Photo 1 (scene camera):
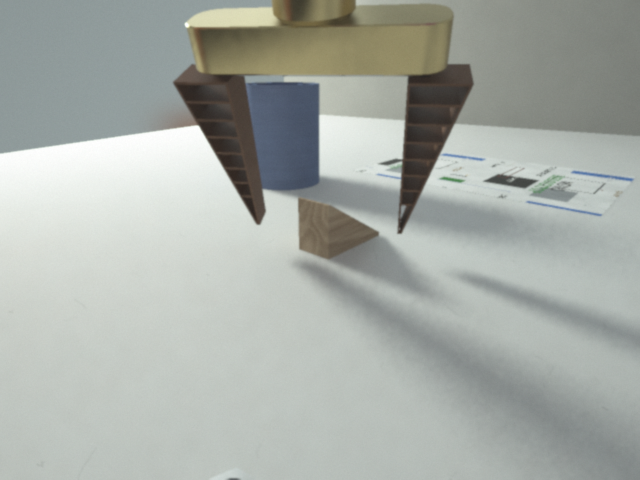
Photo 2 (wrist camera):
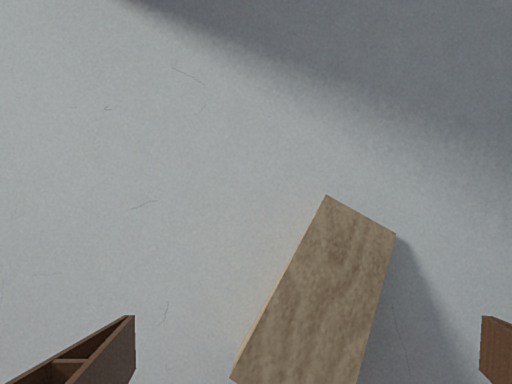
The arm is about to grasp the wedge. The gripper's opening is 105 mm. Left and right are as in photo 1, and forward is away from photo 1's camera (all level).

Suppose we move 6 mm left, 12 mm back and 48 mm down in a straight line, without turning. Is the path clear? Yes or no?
No
